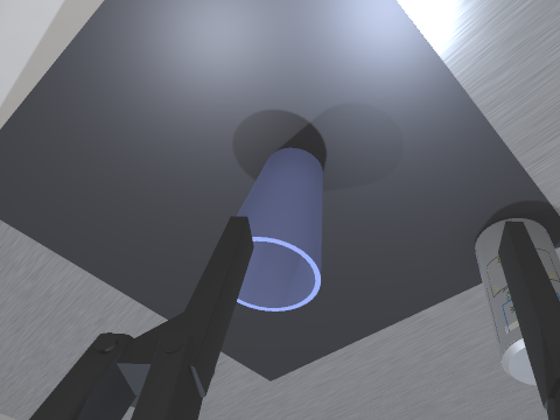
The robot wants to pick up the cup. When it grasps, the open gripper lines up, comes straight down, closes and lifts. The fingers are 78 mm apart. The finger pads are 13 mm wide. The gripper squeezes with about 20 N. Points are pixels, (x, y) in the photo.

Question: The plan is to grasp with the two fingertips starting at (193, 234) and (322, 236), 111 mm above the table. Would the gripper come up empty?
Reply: Yes.
